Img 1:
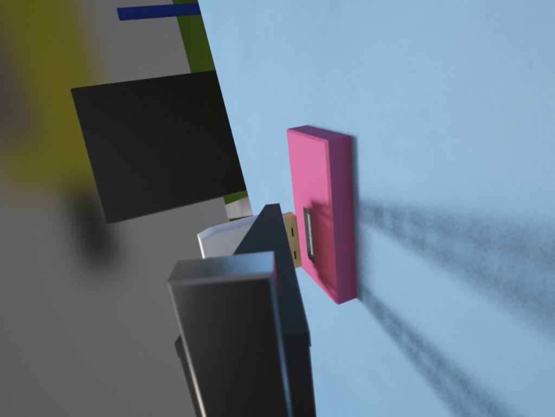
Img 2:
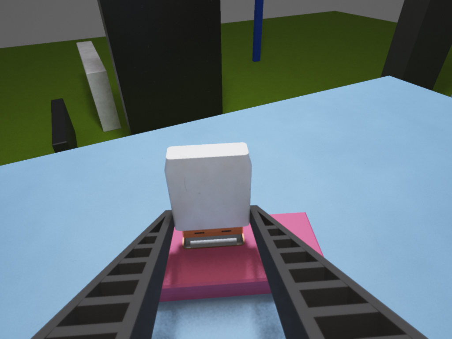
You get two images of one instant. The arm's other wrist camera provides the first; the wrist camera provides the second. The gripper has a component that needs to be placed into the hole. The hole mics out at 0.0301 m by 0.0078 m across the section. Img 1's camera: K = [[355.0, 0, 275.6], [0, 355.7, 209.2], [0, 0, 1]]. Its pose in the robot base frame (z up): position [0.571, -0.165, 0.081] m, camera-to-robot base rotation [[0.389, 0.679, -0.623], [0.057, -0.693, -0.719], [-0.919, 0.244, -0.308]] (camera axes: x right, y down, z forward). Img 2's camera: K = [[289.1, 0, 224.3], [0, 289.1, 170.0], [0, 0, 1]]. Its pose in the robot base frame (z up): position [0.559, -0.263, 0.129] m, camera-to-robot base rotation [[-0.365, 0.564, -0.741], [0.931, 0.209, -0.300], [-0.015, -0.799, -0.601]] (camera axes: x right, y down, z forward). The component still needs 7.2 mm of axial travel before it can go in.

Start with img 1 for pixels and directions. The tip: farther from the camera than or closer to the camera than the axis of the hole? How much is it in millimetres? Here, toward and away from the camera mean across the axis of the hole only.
0.0 mm

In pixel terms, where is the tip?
(296, 239)

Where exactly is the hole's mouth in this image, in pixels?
(309, 235)

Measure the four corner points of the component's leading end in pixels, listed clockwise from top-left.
(290, 210), (296, 215), (302, 267), (296, 261)

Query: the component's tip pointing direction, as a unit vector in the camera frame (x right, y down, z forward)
[0.92, -0.25, 0.31]

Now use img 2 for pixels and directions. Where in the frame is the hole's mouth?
(213, 240)

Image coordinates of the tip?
(212, 230)

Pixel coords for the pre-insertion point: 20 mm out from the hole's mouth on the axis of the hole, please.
(211, 212)

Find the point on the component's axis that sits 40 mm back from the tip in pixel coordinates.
(208, 165)

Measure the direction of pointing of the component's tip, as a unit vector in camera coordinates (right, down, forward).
[0.02, 0.80, 0.60]

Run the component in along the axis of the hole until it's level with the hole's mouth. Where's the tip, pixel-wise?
(213, 240)

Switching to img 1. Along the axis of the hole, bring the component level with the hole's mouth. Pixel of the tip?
(309, 235)
